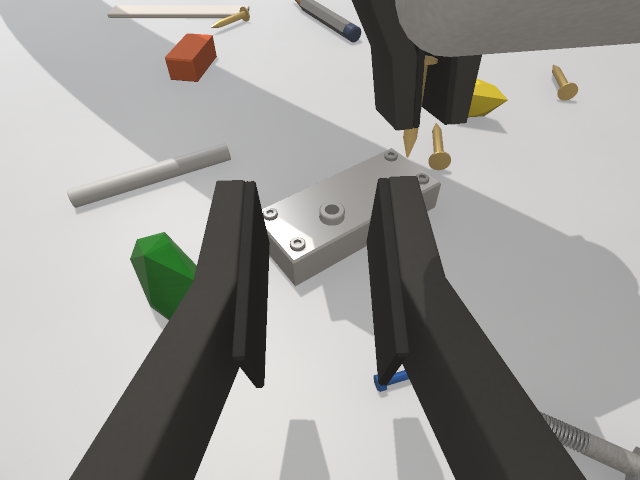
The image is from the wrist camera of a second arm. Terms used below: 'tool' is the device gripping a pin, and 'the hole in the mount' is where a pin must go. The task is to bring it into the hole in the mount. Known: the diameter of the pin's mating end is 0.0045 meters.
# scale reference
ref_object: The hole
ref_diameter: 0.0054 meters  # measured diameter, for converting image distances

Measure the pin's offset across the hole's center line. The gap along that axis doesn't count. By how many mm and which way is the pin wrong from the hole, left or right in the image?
24.2 mm right
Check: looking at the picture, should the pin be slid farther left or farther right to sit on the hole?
Farther left
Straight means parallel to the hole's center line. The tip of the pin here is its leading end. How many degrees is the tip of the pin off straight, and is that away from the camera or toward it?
16°, toward the camera
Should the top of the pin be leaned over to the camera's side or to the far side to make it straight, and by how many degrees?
To the camera's side, 16 degrees.
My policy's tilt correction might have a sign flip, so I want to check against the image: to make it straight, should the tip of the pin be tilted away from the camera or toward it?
The tip should be tilted away from the camera.
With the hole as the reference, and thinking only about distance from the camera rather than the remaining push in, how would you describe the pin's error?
Further from the camera than the target
